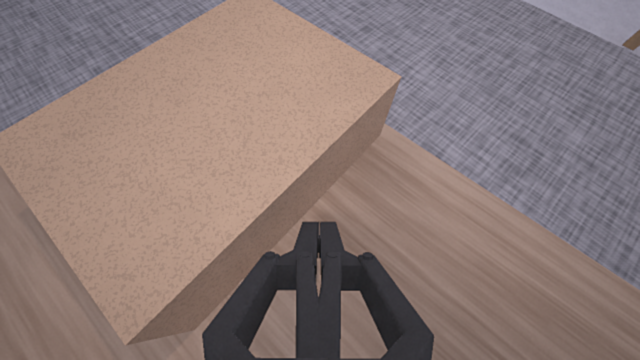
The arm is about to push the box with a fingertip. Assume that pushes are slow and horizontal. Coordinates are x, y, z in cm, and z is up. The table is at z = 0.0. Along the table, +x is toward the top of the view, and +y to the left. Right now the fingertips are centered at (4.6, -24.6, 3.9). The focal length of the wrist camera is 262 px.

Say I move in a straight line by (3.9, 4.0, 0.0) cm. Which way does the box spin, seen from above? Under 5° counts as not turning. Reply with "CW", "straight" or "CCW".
straight

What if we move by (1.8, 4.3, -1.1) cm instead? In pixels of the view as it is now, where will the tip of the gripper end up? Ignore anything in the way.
(254, 207)

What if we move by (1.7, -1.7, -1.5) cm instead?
(344, 212)

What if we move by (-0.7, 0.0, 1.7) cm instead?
(319, 234)

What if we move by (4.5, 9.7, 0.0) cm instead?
(176, 164)
